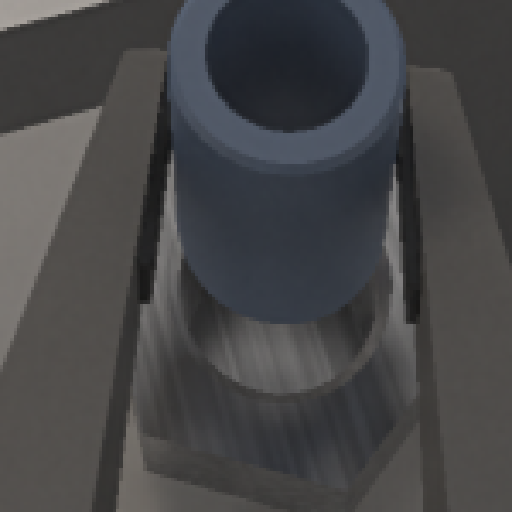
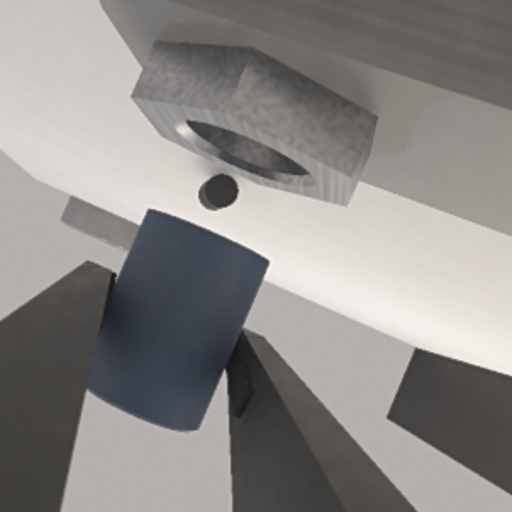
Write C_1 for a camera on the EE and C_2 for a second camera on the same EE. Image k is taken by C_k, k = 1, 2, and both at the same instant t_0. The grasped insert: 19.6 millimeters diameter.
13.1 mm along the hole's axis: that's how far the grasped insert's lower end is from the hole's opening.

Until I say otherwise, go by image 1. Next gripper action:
It's lined up and straight, so push it straight in.
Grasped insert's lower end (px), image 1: [281, 210]
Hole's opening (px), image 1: [278, 275]
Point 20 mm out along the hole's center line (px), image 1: [282, 173]
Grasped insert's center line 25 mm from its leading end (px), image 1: [286, 62]
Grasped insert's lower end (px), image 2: [208, 235]
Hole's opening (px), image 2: [244, 154]
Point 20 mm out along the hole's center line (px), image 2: [189, 279]
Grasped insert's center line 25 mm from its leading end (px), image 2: [140, 393]
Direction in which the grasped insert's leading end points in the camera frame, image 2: [0.40, -0.92, 0.04]
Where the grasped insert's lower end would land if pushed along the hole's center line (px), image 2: [243, 154]
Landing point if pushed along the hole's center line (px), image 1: [278, 275]
